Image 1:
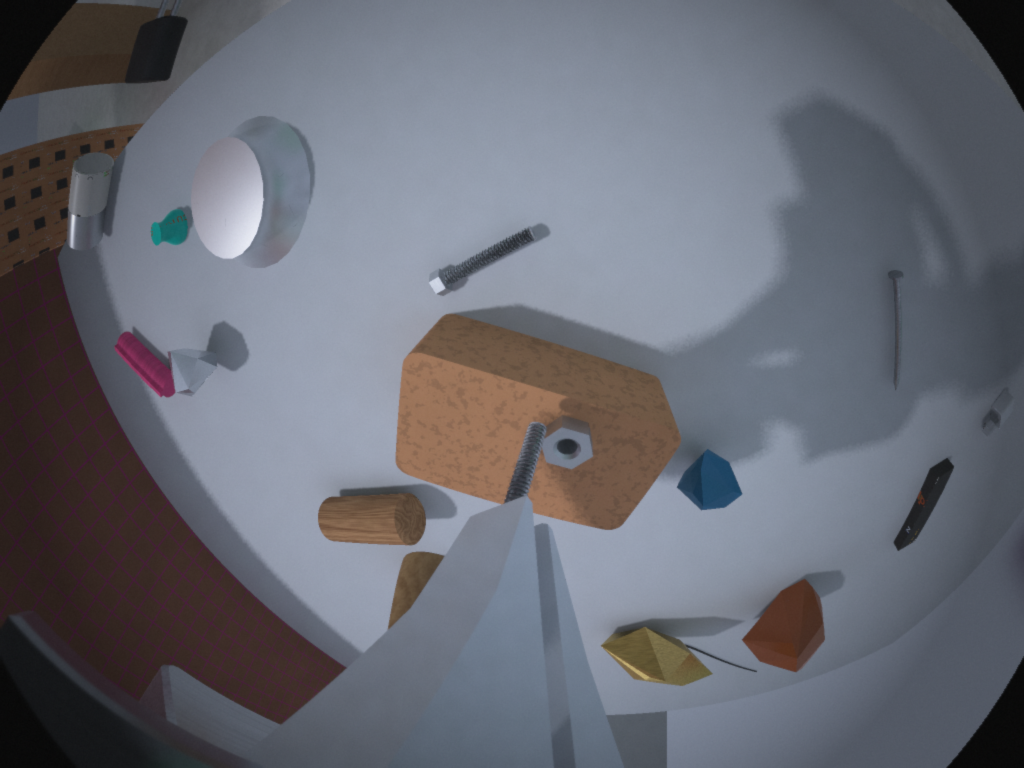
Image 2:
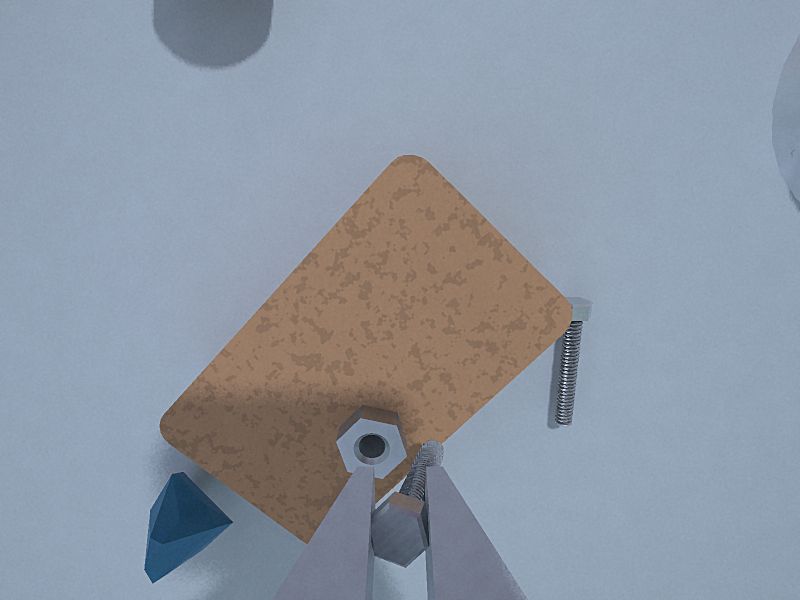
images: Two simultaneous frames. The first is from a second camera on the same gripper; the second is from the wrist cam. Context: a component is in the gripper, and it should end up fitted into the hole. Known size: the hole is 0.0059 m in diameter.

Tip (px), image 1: (537, 426)
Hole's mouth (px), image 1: (567, 449)
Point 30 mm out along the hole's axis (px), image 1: (562, 535)
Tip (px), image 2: (432, 450)
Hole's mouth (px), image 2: (371, 449)
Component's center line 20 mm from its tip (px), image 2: (417, 487)
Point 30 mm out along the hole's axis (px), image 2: (361, 556)
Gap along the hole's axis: 4 mm
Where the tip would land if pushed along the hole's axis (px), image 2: (431, 439)
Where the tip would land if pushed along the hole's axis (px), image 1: (539, 417)

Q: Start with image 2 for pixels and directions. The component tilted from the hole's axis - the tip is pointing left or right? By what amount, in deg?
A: 11.3° right

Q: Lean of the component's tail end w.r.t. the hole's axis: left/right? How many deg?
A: 11.3° left

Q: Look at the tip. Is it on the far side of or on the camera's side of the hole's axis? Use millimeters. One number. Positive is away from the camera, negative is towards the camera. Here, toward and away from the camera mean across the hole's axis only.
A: -2

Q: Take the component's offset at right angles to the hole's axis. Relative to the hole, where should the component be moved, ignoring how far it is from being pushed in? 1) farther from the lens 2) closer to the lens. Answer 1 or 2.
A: 1

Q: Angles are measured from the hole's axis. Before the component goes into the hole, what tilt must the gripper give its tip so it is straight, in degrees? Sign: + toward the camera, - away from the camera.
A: +16.1°

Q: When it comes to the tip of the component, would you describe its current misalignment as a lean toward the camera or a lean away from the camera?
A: Away

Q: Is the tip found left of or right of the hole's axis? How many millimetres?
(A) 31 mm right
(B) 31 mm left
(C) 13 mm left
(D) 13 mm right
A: D

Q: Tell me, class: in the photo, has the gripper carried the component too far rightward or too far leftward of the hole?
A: It has carried it too far rightward.
